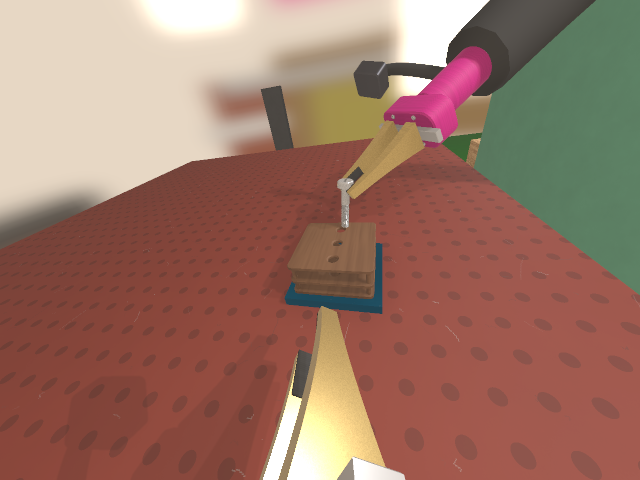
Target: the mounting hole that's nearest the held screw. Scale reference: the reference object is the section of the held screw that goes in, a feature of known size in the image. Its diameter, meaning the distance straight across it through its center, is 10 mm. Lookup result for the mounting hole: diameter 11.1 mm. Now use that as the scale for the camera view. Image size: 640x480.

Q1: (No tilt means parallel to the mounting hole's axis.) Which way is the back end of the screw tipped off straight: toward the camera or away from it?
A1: The back end is tipped away from the camera.
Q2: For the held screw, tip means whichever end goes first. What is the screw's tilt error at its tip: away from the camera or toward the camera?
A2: The tip is off by 3° toward the camera.
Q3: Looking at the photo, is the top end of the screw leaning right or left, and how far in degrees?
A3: Right, 5°
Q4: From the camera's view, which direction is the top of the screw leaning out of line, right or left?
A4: Right
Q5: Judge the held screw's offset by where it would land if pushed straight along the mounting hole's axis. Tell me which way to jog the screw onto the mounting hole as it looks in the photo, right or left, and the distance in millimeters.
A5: Left, 6.3 millimeters
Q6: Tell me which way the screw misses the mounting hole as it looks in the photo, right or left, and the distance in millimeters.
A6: Right, 6.3 millimeters
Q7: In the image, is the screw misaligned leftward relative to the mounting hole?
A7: No
